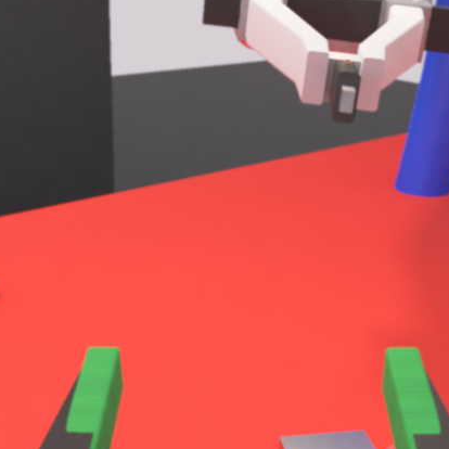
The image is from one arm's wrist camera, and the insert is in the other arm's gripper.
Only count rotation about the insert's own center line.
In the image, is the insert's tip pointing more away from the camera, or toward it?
toward
